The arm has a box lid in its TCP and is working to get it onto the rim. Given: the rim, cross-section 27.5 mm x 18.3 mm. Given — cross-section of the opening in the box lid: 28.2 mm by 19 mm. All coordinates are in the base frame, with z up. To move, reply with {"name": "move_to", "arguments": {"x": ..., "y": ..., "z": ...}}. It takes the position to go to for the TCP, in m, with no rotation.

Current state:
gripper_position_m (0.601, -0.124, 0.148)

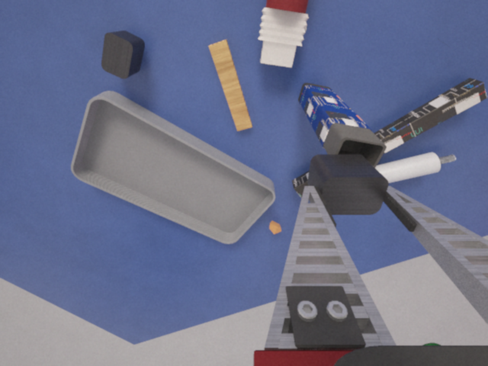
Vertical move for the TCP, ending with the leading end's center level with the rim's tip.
{"name": "move_to", "arguments": {"x": 0.601, "y": -0.124, "z": 0.146}}
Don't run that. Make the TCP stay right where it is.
{"name": "move_to", "arguments": {"x": 0.601, "y": -0.124, "z": 0.148}}
